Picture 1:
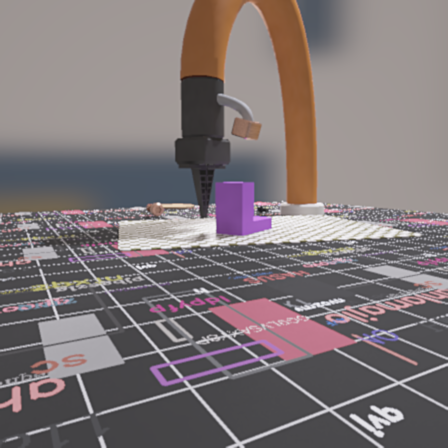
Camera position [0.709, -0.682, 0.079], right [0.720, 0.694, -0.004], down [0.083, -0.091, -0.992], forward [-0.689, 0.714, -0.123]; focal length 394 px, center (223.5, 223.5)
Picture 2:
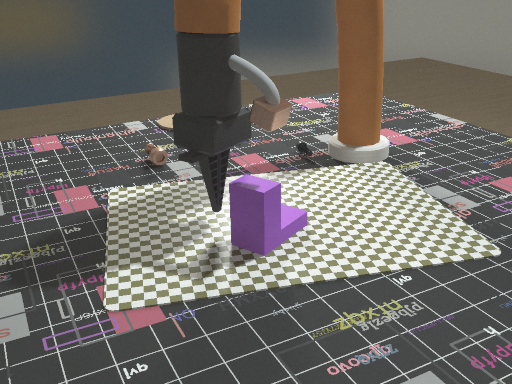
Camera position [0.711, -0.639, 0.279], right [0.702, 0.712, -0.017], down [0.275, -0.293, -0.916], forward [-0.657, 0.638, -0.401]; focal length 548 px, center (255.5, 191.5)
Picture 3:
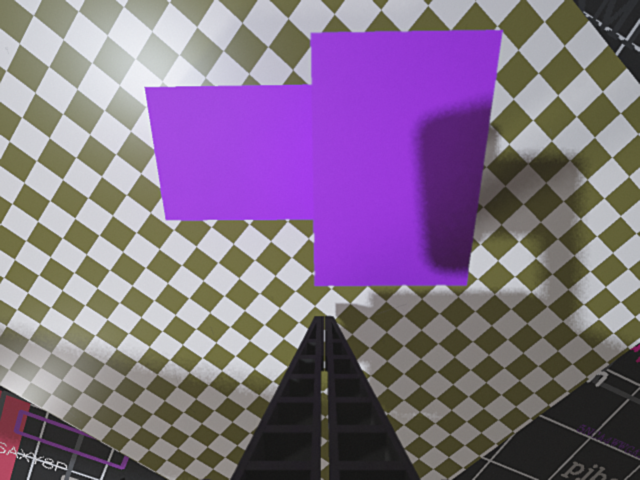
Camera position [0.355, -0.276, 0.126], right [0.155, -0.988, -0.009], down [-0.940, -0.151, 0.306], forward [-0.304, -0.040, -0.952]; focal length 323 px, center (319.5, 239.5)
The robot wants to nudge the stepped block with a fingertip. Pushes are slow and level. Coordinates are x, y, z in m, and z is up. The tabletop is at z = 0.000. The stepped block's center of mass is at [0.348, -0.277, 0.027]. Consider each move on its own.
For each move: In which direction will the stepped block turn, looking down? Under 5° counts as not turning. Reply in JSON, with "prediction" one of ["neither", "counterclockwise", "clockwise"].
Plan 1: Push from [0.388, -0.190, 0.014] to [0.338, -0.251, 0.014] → {"prediction": "counterclockwise"}
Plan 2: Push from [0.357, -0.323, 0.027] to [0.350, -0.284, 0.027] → {"prediction": "neither"}
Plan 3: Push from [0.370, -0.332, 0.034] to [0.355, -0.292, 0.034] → {"prediction": "neither"}
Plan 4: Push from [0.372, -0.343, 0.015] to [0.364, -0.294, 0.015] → {"prediction": "counterclockwise"}
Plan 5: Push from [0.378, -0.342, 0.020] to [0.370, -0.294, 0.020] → {"prediction": "counterclockwise"}
